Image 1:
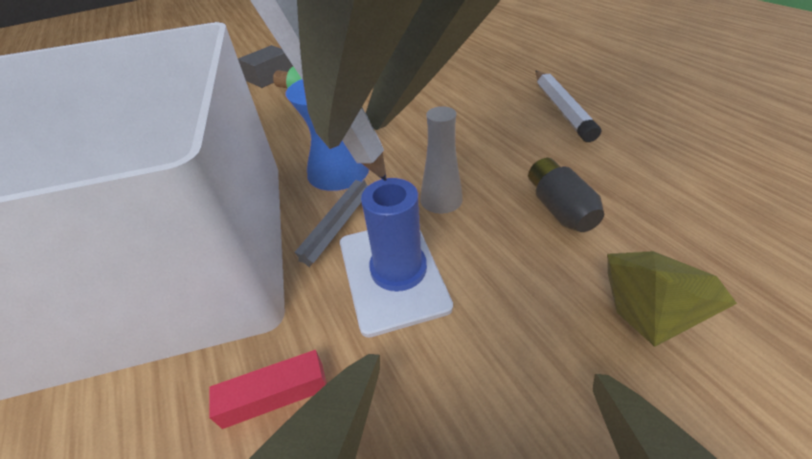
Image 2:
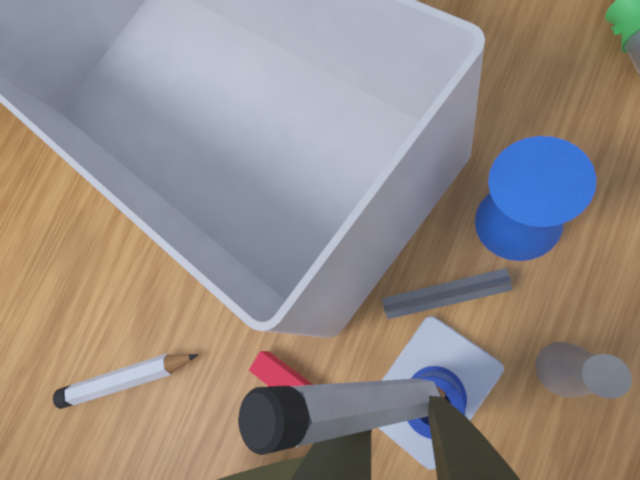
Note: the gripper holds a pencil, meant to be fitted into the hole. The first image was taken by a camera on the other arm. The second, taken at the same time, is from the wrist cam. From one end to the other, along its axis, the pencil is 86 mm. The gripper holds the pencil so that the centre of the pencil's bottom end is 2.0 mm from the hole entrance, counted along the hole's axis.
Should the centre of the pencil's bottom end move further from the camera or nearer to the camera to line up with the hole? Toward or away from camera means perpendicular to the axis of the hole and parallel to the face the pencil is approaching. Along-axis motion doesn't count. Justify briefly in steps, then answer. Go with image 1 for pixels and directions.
Leading end at (385, 179), hole at (389, 194)
Gap along the axis ≈ 2.0 mm
Pushed straight in, it lands at (385, 184)
Its miss has a component of 11.0 px further from the camera
Scale that way ≈ 1.8 px/mm
Offset = 11.0 / 1.8 = 6.1 mm
Answer: Nearer

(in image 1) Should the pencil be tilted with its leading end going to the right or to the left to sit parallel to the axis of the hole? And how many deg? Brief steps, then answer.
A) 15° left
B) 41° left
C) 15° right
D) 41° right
Leading end at (385, 179)
50 mm back along its center line: (318, 67)
If it were straight, that would be at (366, 31)
The difference has a component of 49.7 px to the left
At about 3.9 px/mm, that's 49.7 / 3.9 = 12.7 mm
Its back end leans asin(12.7 / 50) = 15° that way, so its leading end points to the right
Answer: A

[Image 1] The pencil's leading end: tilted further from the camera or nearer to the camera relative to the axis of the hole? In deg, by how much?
Further, 14°
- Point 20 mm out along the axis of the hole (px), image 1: (383, 146)
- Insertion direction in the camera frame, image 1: [0.07, 0.70, 0.71]
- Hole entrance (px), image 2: (433, 407)
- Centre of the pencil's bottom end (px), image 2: (444, 393)
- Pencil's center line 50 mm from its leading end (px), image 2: (365, 404)
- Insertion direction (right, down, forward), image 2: [0.30, 0.23, 0.93]
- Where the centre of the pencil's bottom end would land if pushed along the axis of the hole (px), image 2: (444, 392)
